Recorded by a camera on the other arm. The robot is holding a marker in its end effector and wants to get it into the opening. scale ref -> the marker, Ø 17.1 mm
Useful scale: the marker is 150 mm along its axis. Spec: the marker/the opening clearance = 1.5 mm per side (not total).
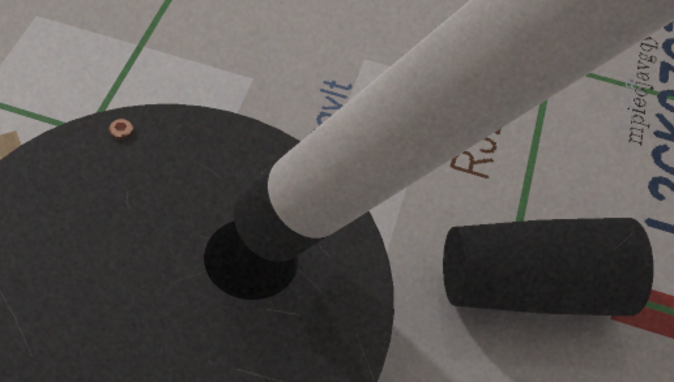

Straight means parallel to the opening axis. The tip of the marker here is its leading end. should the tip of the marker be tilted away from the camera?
no
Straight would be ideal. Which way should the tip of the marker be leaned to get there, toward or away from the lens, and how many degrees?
Toward the lens, 8°
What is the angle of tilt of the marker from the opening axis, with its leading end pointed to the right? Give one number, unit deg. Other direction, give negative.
-26
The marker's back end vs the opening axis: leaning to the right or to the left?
Right
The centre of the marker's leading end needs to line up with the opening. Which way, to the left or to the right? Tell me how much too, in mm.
3 mm left
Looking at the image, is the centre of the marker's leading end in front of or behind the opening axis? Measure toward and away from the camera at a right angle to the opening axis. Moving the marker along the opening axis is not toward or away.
Behind
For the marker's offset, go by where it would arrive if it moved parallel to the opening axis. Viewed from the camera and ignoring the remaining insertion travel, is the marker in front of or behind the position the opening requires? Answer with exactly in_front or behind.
behind
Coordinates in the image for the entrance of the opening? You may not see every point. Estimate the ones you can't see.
(251, 257)
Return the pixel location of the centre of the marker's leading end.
(269, 222)
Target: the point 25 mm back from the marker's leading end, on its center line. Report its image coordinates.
(337, 173)
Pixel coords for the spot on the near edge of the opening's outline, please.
(247, 299)
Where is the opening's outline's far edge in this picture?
(254, 218)
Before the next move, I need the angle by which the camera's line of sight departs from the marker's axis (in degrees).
36
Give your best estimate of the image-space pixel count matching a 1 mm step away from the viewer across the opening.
4.1
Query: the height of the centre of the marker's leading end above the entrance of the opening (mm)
11
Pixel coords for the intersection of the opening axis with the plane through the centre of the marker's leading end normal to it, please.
(253, 229)
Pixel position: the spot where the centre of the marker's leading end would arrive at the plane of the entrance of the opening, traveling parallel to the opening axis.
(266, 251)
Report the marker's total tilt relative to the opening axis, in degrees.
27
